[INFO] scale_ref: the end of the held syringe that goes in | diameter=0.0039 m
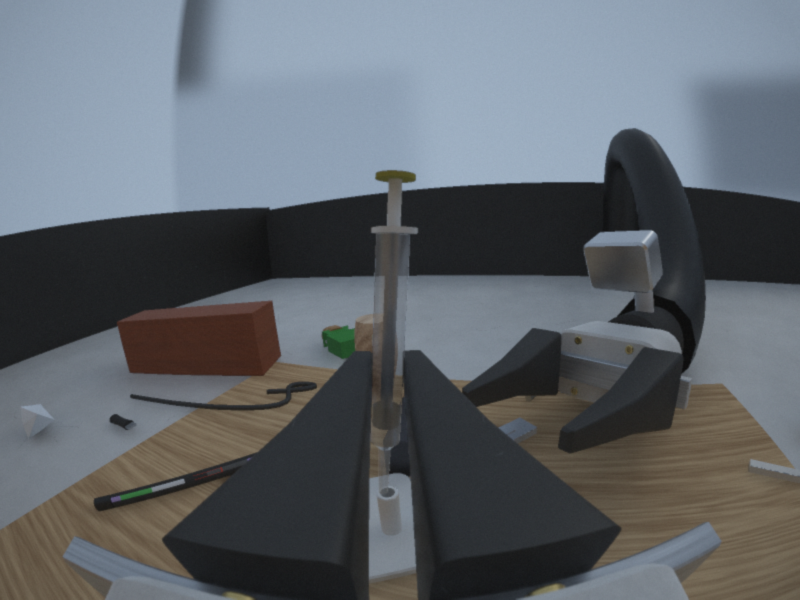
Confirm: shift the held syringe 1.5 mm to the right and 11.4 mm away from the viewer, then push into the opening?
No. Swing the held syringe's top 7° to the left and 3° toward the viewer, pivoting on its tip. Then make that move, and push it straight in.
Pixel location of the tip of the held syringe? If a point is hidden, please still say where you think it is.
(383, 491)
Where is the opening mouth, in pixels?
(387, 492)
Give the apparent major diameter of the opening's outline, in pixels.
15
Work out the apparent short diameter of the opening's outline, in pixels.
10
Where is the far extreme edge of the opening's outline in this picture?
(386, 487)
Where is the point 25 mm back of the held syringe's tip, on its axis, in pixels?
(385, 431)
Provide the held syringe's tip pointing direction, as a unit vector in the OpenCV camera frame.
[-0.04, 0.98, 0.17]
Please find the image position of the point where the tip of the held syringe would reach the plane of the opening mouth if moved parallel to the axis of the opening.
(386, 513)
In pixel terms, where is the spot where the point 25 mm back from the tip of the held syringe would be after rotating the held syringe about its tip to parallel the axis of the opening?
(376, 433)
